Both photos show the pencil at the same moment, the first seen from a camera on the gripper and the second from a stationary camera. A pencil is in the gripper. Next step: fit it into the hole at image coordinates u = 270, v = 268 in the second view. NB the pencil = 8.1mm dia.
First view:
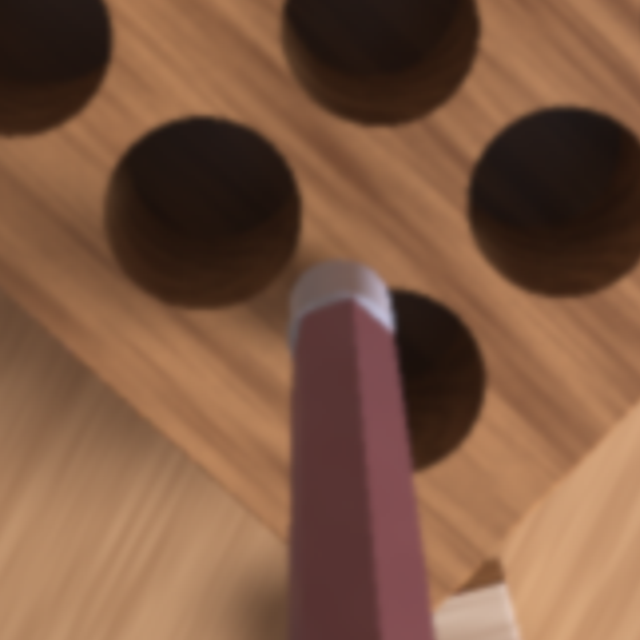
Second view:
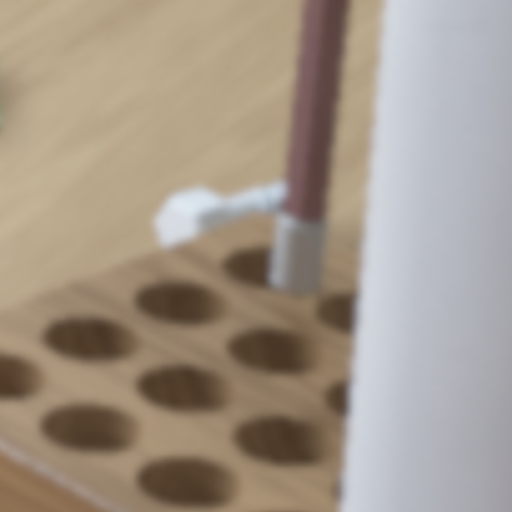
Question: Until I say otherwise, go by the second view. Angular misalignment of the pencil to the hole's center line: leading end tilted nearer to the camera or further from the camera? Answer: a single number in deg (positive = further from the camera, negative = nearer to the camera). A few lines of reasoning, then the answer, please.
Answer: If it were straight, the pencil would be seen about 64° from end-on
It's seen about 64° from end-on
Its tail end leans 64 - 64 = 0°
Answer: 0
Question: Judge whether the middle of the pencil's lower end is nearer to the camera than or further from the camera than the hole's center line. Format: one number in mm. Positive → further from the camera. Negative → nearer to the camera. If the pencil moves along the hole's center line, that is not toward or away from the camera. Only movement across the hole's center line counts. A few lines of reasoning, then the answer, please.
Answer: The second view: leading end at (295, 287), hole at (270, 268)
The first view: leading end at (339, 305), hole at (388, 383)
Let g be the gap along the axis, d the offset away from the second view's camera, and s the offset to the right in the second view
s ≈ 4.4 mm
In the second view it looks -2.7 mm out along the axis: 0.9 g + 0.44 d = -2.7
In the first view it looks -6.8 mm out along the axis: 0.27 g + 0.95 d - 0.18 s = -6.8
Solving: g = 0.1 mm, d = -6.4 mm
Answer: -6.4
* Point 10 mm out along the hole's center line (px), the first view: (393, 418)
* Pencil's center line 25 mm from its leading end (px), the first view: (344, 389)
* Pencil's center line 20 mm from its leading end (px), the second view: (308, 174)
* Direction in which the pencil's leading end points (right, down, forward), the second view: [-0.05, 0.87, 0.50]
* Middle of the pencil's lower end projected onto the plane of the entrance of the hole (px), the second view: (295, 288)
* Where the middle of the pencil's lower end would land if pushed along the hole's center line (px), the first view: (339, 304)
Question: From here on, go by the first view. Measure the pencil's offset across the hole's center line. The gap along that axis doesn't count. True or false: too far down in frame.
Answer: False
